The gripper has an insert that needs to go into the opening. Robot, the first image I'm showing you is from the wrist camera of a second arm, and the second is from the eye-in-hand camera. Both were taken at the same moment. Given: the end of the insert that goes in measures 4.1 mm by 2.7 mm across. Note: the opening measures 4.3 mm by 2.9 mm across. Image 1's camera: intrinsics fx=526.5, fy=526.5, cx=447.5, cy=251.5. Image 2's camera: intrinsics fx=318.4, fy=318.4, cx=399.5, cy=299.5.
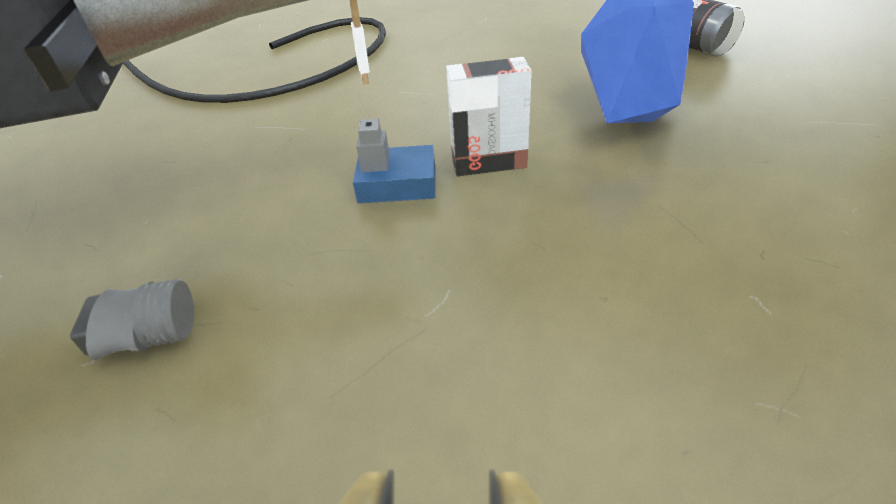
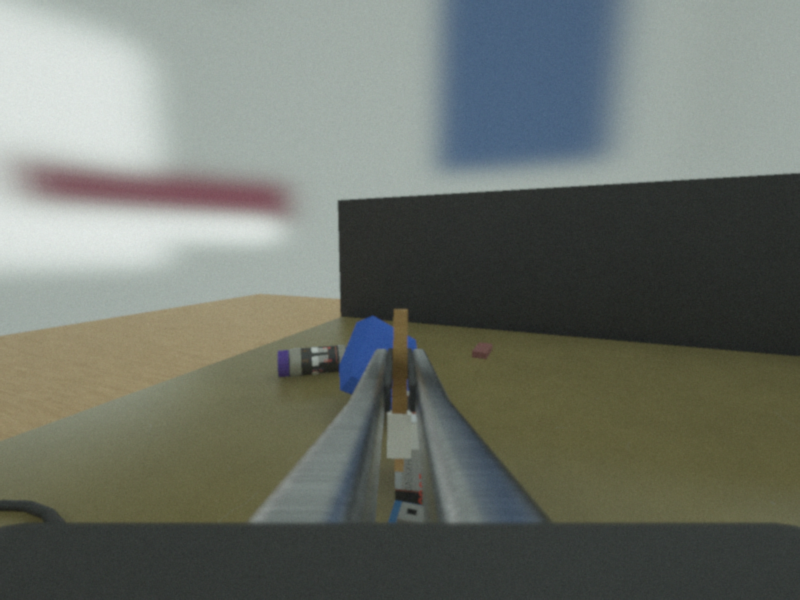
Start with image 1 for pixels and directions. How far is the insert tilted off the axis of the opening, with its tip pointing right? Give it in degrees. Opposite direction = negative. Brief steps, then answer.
Tip at (365, 82)
30 mm back along its center line: (355, 16)
If it were straight, that would be at (354, 16)
The difference has a component of 1.6 px right
At about 2.32 px/mm, that's 1.6 / 2.32 = 0.7 mm
Its rear end leans asin(0.7 / 30) = 1° that way, so its tip points left
Answer: -1
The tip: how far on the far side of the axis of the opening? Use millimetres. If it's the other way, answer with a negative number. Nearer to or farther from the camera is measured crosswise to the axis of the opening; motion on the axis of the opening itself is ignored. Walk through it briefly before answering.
Image 1: tip at (365, 82), opening at (368, 124)
Image 2: tip at (398, 469), opening at (411, 511)
Let g be the gap along the axis, d the offset away from image 1's camera, and s the offset to the right in image 1
s ≈ 2.1 mm
In image 1 it looks 18.9 mm out along the axis: 0.89 g + 0.46 d = 18.9
In image 2 it looks -5.8 mm across the axis (right is positive): -1.0 d + 0.02 s = -5.8
Solving: g = 18.2 mm, d = 5.8 mm
Answer: 5.8
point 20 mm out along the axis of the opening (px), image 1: (361, 84)
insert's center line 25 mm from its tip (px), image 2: (399, 415)
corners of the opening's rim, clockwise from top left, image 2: (407, 508), (417, 510), (416, 515), (406, 513)
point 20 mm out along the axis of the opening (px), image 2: (412, 470)
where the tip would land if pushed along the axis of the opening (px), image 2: (398, 507)
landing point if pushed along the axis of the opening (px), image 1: (372, 117)
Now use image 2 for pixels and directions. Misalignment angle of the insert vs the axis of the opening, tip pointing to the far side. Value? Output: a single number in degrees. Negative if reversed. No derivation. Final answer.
-1
